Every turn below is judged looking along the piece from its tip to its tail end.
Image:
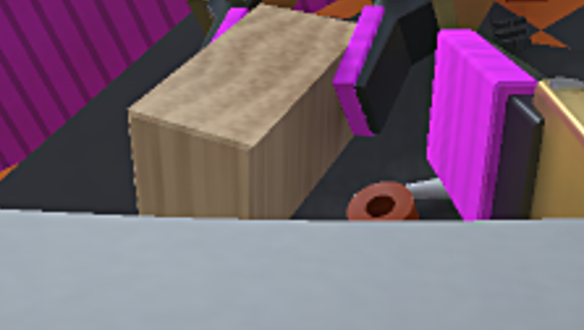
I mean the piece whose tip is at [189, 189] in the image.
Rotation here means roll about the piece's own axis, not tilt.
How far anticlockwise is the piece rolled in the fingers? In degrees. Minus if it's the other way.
-12
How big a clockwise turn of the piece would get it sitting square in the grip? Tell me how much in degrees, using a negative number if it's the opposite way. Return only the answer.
-12
